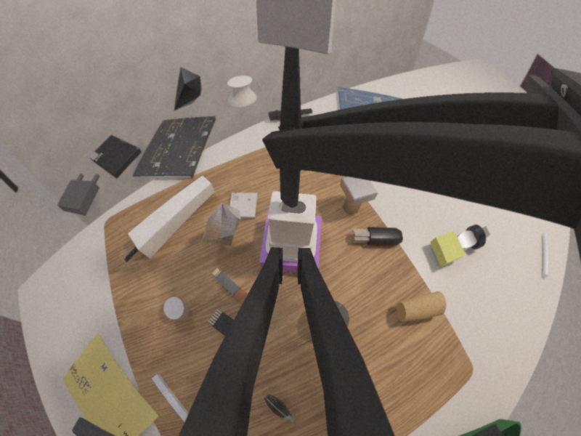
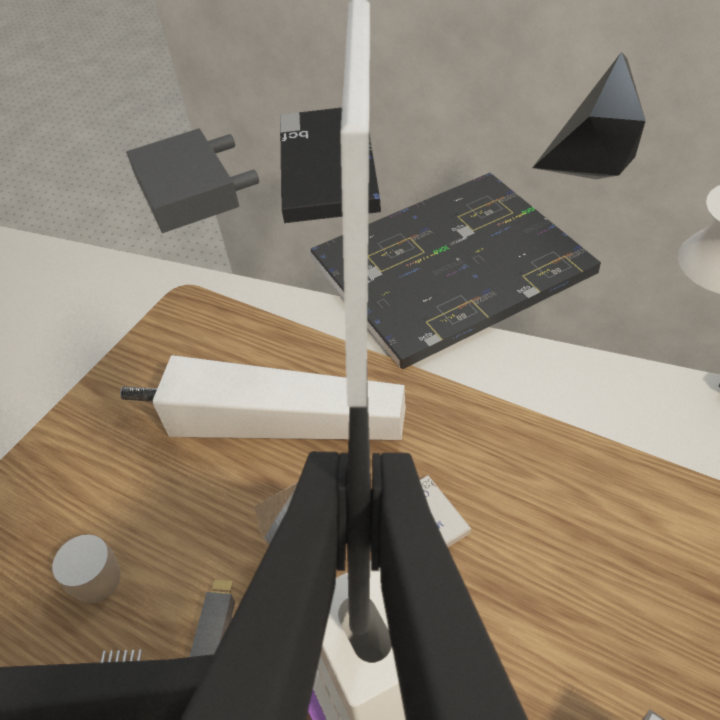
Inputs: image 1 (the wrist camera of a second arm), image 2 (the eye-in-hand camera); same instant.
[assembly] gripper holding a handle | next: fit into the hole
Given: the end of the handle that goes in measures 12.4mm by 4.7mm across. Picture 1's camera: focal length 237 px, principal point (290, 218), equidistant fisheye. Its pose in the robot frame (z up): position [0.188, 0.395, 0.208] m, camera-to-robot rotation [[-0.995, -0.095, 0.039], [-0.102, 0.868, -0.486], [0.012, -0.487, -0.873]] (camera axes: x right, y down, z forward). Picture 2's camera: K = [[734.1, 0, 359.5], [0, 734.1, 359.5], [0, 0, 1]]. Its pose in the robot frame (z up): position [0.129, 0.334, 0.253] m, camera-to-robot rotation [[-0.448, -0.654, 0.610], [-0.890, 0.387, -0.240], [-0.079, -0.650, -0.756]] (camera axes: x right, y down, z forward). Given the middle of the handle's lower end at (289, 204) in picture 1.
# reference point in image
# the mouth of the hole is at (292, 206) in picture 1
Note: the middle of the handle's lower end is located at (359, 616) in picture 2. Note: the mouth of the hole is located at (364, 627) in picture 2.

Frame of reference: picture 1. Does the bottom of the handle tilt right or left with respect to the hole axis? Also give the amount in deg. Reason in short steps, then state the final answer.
Bottom at (289, 204)
50 mm back along its center line: (290, 140)
If it were straight, that would be at (290, 146)
The difference has a component of 0.0 px right
At about 2.14 px/mm, that's 0.0 / 2.14 = 0.0 mm
Its back end leans asin(0.0 / 50) = 0° that way
Answer: 0°
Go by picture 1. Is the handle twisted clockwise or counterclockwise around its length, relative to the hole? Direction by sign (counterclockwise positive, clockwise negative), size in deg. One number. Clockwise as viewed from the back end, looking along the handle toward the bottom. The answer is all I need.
-27
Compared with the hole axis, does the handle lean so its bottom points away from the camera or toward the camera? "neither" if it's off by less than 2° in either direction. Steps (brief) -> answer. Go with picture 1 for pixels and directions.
If it were straight, the handle would be seen about 32° from end-on
It's seen about 38° from end-on
Its back end leans 38 - 32 = 6° away from the camera, so its bottom points toward the camera
Answer: Toward
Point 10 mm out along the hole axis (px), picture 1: (293, 197)
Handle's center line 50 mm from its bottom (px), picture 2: (358, 501)
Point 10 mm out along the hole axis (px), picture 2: (361, 611)
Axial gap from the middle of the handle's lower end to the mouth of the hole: 2.1 mm
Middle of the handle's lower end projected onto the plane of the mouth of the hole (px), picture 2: (360, 619)
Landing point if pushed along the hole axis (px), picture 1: (289, 206)
